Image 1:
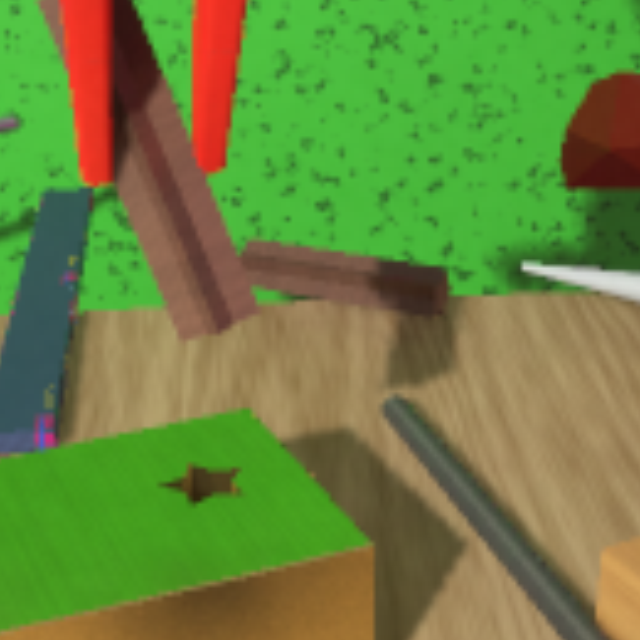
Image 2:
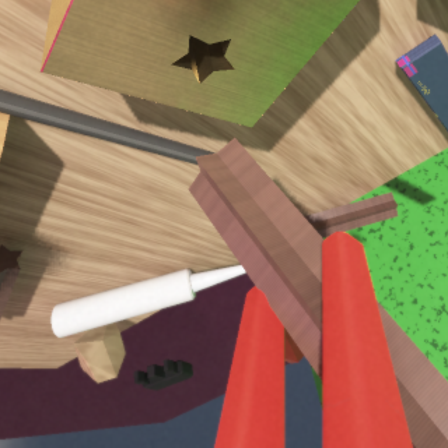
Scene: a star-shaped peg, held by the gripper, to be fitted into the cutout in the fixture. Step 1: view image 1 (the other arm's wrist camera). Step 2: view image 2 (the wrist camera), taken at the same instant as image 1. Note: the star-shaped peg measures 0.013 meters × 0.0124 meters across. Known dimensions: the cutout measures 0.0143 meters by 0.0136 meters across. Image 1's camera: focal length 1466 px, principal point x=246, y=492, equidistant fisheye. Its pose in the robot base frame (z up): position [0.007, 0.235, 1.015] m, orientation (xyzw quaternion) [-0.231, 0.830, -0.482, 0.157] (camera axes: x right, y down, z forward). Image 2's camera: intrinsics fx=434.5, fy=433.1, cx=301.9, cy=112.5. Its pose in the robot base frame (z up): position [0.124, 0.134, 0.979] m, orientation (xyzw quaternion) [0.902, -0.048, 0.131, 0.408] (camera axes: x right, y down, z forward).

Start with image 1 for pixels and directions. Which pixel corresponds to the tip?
x=221, y=324
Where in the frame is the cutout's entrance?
x=204, y=483
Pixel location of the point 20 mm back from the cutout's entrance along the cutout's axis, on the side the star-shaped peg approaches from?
x=198, y=367
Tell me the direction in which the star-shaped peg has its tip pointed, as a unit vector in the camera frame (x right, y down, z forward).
[0.37, 0.88, 0.31]
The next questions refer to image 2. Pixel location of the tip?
x=218, y=166
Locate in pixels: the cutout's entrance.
x=205, y=59
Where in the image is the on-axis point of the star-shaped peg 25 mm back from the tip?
x=298, y=267
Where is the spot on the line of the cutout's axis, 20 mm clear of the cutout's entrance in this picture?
x=219, y=126
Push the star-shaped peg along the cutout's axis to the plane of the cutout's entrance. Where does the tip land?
x=200, y=75
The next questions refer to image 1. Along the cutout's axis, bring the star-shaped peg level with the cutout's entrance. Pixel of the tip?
x=229, y=473
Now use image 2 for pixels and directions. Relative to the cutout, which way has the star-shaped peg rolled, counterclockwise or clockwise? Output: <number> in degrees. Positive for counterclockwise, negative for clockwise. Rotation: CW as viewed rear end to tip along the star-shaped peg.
15.0
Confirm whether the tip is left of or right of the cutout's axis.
left
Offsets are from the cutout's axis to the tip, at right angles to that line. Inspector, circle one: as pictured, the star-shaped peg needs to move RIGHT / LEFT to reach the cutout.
Right
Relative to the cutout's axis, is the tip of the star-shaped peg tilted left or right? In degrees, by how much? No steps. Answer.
21.5 degrees left
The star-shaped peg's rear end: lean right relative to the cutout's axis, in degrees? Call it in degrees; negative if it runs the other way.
21.5
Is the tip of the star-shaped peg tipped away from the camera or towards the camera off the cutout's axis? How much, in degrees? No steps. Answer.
2.8 degrees away
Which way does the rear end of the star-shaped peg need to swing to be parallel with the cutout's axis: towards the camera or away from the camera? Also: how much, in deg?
2.8 degrees away
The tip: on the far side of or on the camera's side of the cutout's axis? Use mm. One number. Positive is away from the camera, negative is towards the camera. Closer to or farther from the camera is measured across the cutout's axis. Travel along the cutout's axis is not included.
4.4
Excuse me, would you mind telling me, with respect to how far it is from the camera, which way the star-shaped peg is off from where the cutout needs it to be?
Too far from the camera
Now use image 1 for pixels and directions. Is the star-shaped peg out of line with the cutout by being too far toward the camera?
No
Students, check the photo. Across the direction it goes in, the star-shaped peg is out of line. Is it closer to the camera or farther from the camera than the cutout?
Farther
